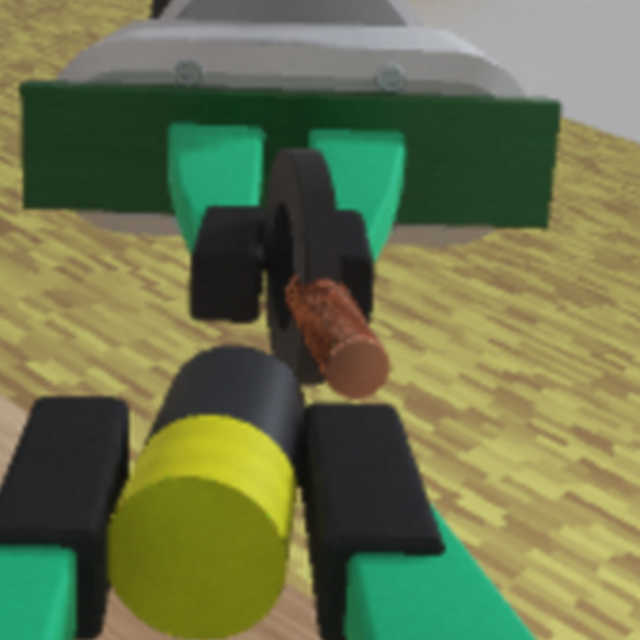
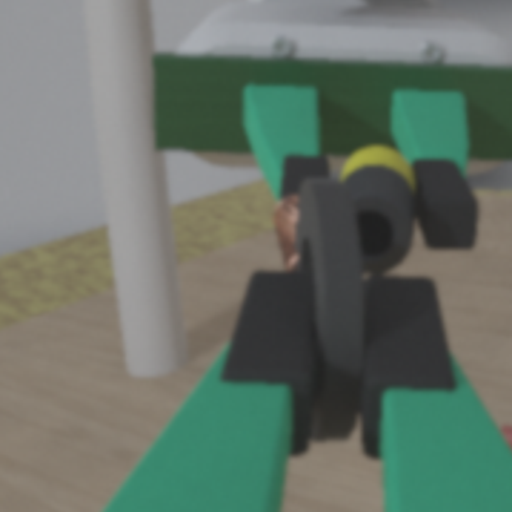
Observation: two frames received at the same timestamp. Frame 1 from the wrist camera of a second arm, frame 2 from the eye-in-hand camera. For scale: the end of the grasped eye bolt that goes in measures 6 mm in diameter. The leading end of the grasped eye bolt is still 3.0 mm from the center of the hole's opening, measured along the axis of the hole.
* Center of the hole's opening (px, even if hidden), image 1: (236, 409)
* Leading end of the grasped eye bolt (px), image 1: (358, 369)
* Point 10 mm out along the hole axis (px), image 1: (249, 365)
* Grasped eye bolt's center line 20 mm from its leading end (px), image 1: (312, 291)
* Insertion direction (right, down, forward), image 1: [-0.12, 0.28, -0.95]
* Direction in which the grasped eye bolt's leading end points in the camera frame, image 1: [0.13, 0.31, -0.94]
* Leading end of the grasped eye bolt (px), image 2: (294, 216)
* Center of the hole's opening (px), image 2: (369, 235)
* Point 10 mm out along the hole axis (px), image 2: (365, 264)
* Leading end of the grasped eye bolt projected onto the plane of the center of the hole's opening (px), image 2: (297, 208)
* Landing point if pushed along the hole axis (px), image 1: (357, 383)
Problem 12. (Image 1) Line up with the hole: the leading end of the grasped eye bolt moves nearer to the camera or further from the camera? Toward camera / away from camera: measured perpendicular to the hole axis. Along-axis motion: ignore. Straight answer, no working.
Further
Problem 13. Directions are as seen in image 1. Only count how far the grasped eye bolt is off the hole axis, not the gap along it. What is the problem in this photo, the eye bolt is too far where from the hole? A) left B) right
B
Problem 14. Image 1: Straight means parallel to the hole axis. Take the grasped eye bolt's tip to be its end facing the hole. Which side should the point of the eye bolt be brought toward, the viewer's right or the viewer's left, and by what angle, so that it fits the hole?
The viewer's left, 14°
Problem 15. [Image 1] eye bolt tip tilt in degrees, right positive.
14
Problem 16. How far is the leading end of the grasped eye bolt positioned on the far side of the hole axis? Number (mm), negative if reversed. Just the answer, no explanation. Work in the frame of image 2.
-1
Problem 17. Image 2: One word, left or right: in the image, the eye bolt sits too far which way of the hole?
left
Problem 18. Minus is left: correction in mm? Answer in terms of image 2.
11 mm
